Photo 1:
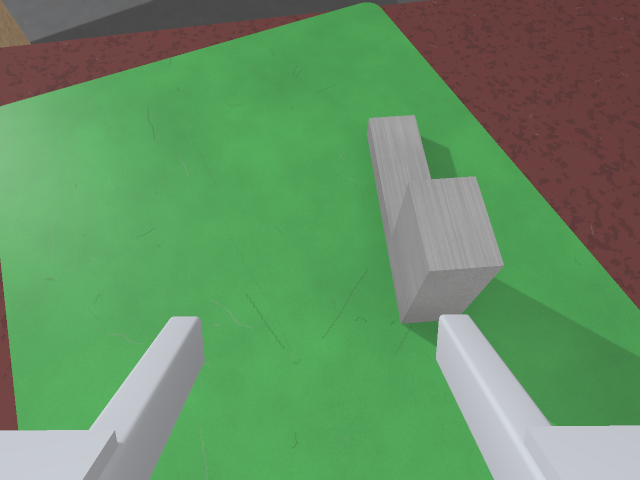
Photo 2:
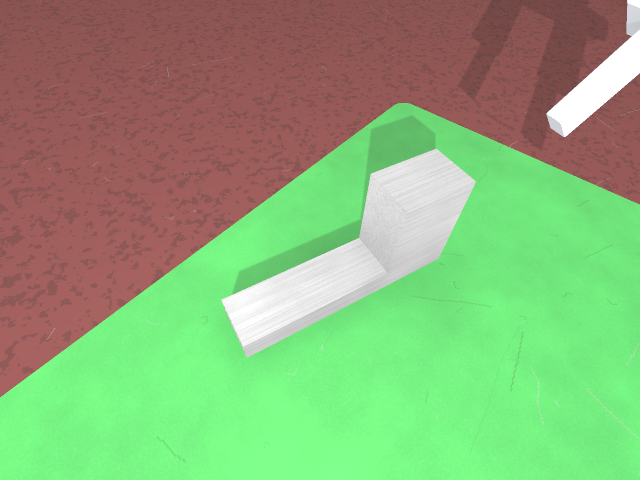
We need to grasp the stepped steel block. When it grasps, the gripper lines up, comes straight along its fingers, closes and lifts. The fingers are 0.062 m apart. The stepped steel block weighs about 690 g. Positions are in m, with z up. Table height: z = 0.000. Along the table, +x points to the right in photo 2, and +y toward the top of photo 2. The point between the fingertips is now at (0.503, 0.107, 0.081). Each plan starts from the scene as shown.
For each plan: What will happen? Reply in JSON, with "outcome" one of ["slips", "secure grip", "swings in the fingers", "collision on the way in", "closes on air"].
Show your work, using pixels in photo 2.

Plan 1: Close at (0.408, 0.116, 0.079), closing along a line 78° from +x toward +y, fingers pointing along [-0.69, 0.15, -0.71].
Open fingertips: (355, 218) and (376, 113)
Their height above the table: 0.079 m
Way in: clear.
Between the pads: nothing. They close 0.022 m to the side of it.
Answer: {"outcome": "closes on air"}

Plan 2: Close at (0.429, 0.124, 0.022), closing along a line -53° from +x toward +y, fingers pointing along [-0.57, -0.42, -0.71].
Open fingertips: (352, 202) and (436, 279)
Their height above the table: 0.022 m
Way in: clear.
The fingers overlap it by 0.047 m from their tips.
Width at the pads: 0.029 m
Once gripped, the pads press on it head-on.
Weight: about 690 g
Center of mass: (377, 243)
The pads can hold that.
Answer: {"outcome": "secure grip"}

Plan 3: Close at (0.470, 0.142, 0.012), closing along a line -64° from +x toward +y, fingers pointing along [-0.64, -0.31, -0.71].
Open fingertips: (423, 191) and (493, 267)
Their height above the table: 0.012 m
Way in: clear.
Between the pads: nothing. They close 0.014 m to the side of it.
Answer: {"outcome": "closes on air"}

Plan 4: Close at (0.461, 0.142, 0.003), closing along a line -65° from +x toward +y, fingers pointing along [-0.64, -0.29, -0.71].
Open fingertips: (407, 201) and (470, 277)
Their height above the table: 0.003 m
Way in: a finger hits the table at (408, 195).
Answer: {"outcome": "collision on the way in"}
